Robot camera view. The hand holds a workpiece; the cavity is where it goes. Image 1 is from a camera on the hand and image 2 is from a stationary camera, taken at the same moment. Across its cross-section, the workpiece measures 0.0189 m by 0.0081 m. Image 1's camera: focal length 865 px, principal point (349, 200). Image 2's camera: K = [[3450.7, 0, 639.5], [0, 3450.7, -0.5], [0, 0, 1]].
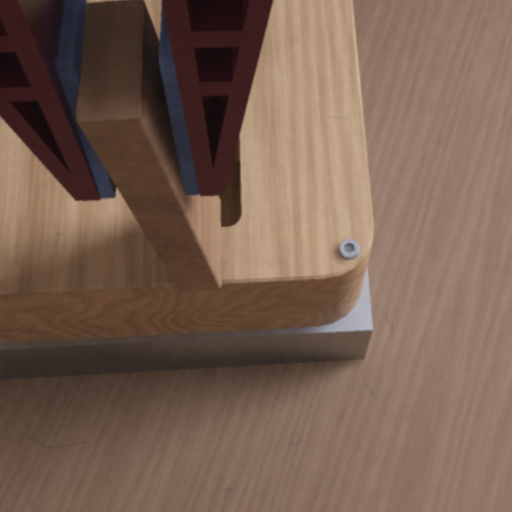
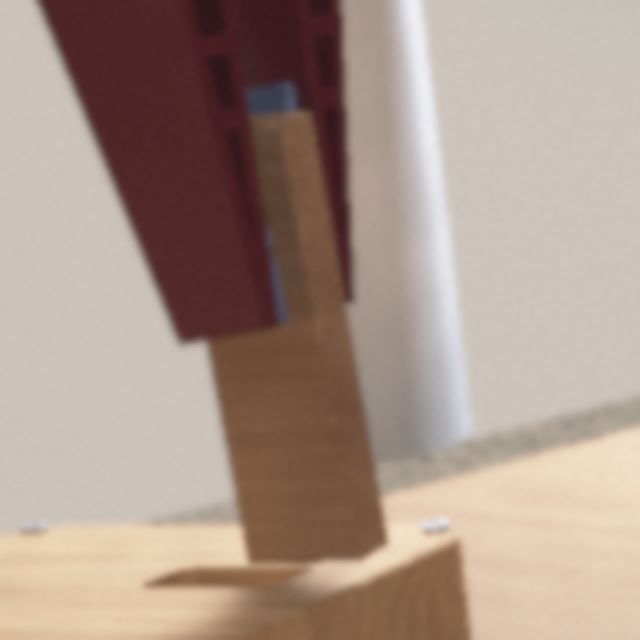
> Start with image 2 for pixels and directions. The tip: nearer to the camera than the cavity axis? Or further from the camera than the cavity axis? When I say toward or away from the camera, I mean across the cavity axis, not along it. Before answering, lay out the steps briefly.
Image 2: tip at (318, 553), cavity at (226, 577)
Image 1: tip at (200, 244), cavity at (209, 175)
Let g be the gap along the axis, d the offset away from image 2's camera, and s the offset to the right in image 2
s ≈ 12.9 mm
In image 2 it looks 1.4 mm out along the axis: 0.98 g + 0.2 d = 1.4
In image 1 it looks -4.1 mm across the axis (right is positive): 0.89 d + 0.45 s = -4.1
Solving: g = 3.7 mm, d = -11.1 mm
So: nearer

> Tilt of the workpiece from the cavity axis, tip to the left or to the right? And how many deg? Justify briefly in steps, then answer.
Tip at (318, 553)
30 mm back along its center line: (279, 342)
If it were straight, that would be at (293, 337)
The difference has a component of 14.7 px to the left
At about 7.4 px/mm, that's 14.7 / 7.4 = 2.0 mm
Its tail end leans asin(2.0 / 30) = 4° that way, so its tip points to the right
So: 4° right

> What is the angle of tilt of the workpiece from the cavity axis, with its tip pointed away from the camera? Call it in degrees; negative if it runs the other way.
+4
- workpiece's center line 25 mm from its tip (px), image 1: (171, 184)
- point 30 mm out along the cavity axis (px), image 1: (195, 95)
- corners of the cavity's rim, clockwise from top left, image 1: (179, 126), (239, 125), (241, 226), (177, 229)
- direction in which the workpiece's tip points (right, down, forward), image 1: [0.03, 0.44, 0.90]
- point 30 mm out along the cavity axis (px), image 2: (201, 365)
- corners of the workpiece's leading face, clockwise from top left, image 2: (245, 564), (277, 545), (391, 543), (361, 562)
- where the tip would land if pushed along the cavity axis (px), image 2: (321, 580)
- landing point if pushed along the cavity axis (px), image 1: (201, 252)
